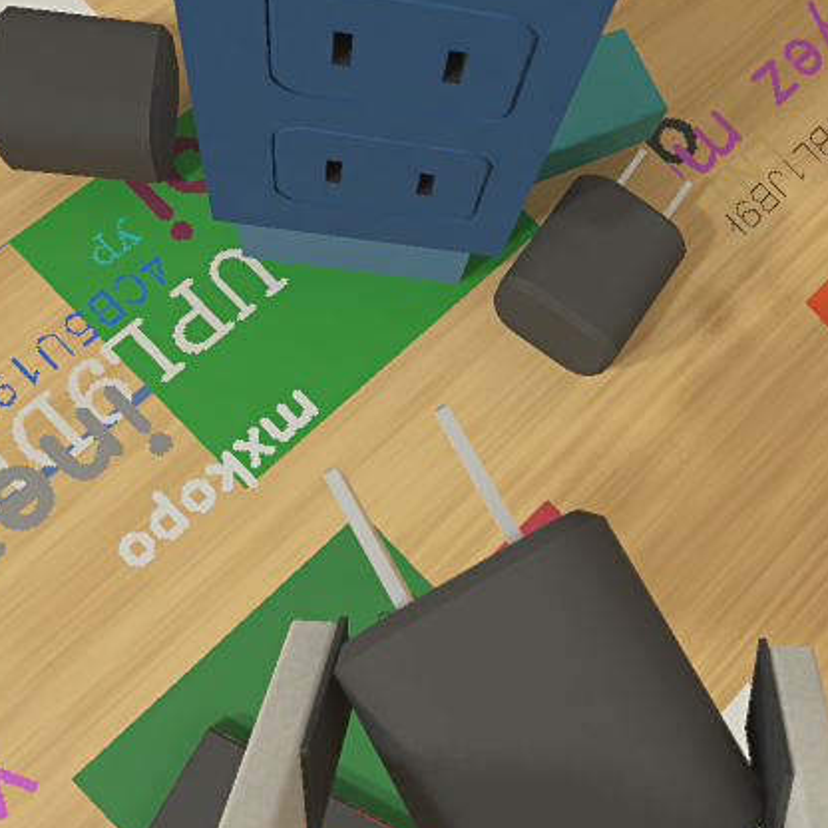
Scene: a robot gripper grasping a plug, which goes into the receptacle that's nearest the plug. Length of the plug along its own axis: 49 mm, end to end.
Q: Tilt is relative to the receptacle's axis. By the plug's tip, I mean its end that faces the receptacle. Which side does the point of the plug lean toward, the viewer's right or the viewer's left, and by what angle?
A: The viewer's left, 33°
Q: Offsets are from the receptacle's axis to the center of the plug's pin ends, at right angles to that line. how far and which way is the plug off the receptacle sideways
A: 2.7 mm right
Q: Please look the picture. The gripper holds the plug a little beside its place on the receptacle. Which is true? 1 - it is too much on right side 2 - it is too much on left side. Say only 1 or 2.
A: 1
